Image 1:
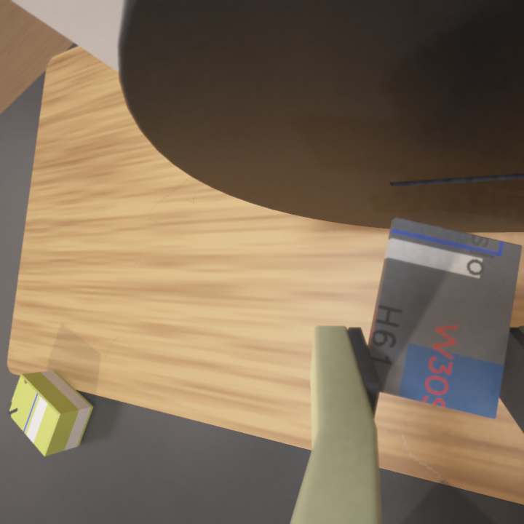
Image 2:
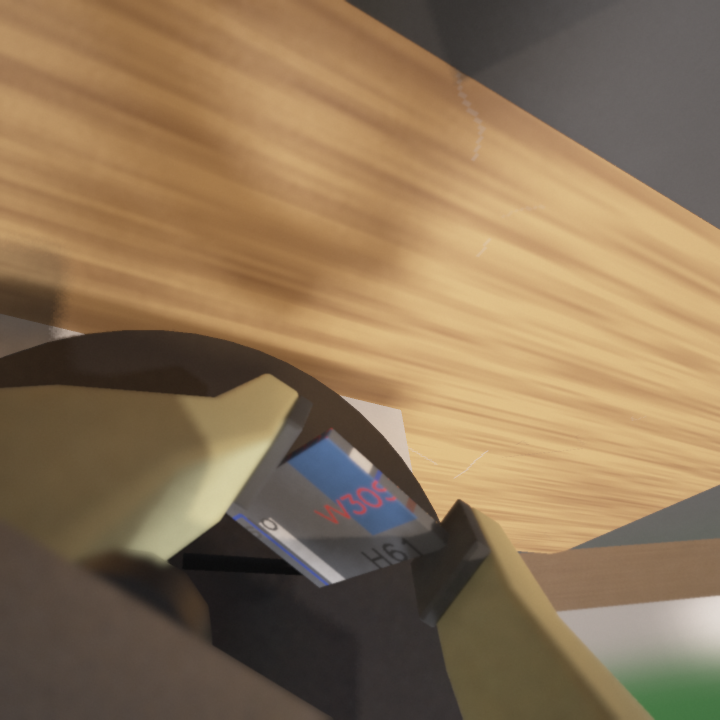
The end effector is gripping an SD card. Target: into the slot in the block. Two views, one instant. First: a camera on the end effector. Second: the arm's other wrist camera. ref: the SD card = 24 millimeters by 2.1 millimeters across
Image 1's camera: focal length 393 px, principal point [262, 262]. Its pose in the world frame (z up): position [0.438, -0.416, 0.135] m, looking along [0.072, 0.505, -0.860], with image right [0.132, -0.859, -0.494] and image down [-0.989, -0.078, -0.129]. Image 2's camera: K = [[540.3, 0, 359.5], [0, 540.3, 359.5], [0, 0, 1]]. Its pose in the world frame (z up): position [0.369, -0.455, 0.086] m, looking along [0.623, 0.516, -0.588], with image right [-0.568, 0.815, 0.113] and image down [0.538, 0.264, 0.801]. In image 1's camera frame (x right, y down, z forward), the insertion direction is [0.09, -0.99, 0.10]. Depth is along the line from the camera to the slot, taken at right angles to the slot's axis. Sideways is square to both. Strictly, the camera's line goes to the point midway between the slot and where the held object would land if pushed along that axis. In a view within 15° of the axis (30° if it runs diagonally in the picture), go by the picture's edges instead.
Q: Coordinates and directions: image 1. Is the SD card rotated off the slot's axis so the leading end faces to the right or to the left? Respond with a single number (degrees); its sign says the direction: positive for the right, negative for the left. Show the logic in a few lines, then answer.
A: Leading end at [456, 232]
30 mm back along its center line: [428, 391]
If it were straight, that would be at [448, 394]
The difference has a component of 20.5 px to the left
At about 6.12 px/mm, that's 20.5 / 6.12 = 3.3 mm
Its rear end leans asin(3.3 / 30) = 6° that way, so its leading end points to the right
So: +6

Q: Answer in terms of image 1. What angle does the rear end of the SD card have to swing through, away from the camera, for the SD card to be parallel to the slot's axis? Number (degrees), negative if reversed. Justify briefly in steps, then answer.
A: Leading end at [456, 232]
30 mm back along its center line: [428, 391]
If it were straight, that would be at [448, 394]
The difference has a component of 2.2 px nearer to the camera
At about 0.96 px/mm, that's 2.2 / 0.96 = 2.3 mm
Its rear end leans asin(2.3 / 30) = 4° that way, so its leading end points further from the camera
So: +4

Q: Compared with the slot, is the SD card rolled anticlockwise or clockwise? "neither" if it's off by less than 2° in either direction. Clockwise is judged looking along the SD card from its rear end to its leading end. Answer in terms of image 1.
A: Clockwise

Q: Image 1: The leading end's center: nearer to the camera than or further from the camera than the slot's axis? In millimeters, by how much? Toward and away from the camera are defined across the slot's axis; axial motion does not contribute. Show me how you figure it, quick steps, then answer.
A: Image 1: leading end at [456, 232], slot at [458, 180]
Image 2: leading end at [271, 542], slot at [249, 564]
Let g be the gap along the axis, d the offset away from image 1's camera, and s the offset to the right in image 1
s ≈ 0.0 mm
In image 1 it looks 9.6 mm out along the axis: 0.95 g + 0.31 d = 9.6
In image 2 it looks -0.7 mm across the axis (down is positive): -0.75 d - 0.66 s = -0.7
Solving: g = 9.8 mm, d = 0.9 mm
So: Further, 0.9 mm
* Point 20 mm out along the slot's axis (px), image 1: [453, 285]
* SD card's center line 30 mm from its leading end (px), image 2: [382, 492]
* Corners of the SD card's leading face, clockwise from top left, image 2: [222, 495], [323, 577], [318, 587], [216, 505]
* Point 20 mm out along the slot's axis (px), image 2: [298, 527]
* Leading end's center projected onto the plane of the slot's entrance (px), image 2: [249, 560]
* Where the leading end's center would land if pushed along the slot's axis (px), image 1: [458, 181]
